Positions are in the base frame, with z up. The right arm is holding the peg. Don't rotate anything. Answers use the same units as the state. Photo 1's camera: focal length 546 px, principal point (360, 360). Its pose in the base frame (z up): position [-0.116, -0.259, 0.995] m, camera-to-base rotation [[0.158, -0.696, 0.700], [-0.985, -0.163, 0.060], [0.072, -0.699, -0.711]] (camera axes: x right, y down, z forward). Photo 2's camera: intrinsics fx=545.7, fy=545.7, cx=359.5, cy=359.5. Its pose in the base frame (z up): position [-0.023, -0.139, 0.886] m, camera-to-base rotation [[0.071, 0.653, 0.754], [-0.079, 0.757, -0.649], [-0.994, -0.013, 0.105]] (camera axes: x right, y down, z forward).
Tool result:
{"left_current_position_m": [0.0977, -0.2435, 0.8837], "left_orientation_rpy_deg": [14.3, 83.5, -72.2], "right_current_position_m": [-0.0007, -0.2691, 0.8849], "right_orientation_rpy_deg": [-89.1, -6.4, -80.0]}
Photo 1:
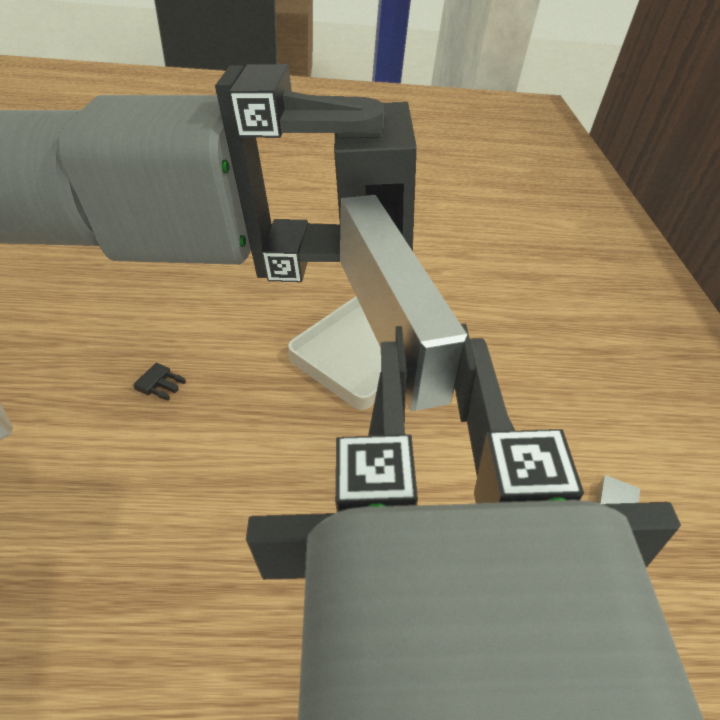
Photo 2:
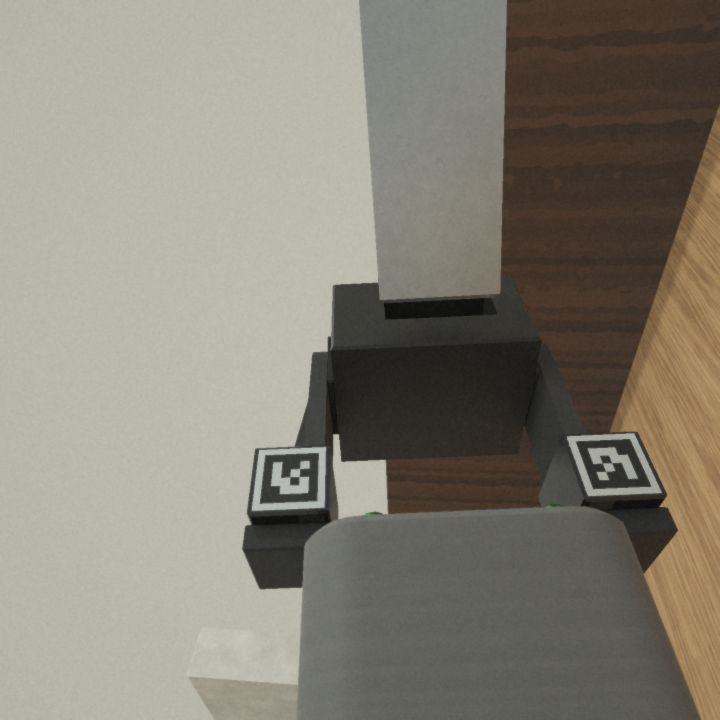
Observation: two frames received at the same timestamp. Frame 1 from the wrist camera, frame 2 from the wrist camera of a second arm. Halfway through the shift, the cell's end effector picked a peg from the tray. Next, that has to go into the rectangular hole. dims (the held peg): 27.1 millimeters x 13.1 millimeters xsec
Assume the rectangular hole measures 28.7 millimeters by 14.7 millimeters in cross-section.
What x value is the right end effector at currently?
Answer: -0.0007 m

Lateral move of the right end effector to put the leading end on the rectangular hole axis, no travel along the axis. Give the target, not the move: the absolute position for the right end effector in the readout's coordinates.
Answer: [0.0014, -0.2805, 0.8843]

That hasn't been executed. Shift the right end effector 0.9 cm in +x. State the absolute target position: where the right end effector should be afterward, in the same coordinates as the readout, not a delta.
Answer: [0.0083, -0.2691, 0.8849]
